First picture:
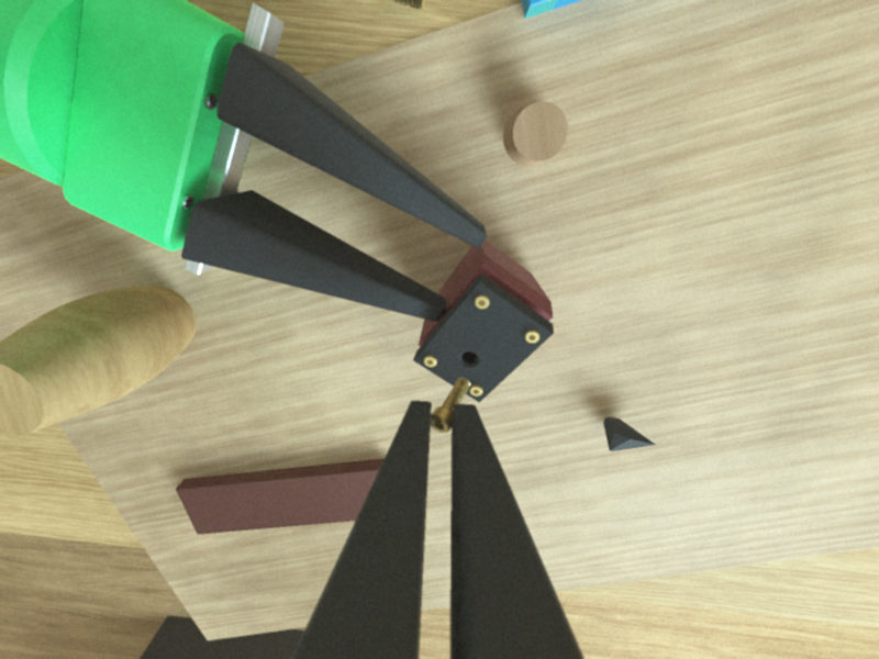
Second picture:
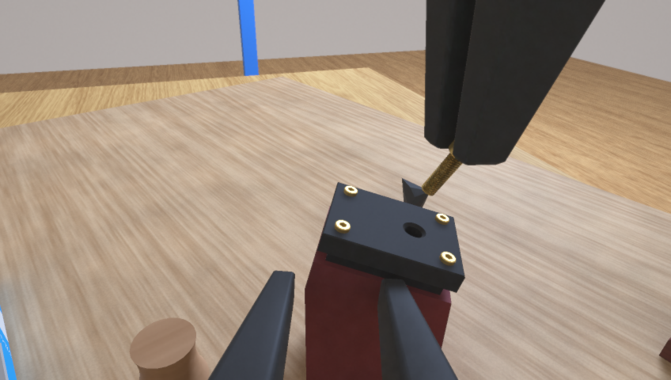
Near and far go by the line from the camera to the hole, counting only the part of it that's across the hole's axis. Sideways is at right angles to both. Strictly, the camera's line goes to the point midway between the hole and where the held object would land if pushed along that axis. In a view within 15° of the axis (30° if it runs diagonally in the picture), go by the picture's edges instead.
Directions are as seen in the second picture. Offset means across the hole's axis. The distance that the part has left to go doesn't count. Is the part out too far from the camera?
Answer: No
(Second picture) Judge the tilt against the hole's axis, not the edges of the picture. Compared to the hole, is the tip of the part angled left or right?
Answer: Left.
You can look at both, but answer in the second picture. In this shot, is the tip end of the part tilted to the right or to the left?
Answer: It's tilted to the left.
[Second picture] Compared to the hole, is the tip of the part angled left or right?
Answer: Left.
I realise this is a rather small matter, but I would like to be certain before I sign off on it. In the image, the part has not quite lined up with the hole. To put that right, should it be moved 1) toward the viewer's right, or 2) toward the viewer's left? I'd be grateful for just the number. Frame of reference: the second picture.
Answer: 1
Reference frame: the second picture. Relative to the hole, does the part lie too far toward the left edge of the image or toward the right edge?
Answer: It lies too far toward the left edge.
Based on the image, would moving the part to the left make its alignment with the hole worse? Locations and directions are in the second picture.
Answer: Yes
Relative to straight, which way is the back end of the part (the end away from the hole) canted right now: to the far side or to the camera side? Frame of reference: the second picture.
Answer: Camera side
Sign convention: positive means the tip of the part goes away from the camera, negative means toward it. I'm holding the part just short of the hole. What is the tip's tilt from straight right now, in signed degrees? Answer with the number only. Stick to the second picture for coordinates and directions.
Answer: 7.1
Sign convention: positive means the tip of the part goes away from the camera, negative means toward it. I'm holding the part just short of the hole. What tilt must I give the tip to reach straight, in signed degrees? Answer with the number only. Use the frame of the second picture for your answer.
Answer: -7.1
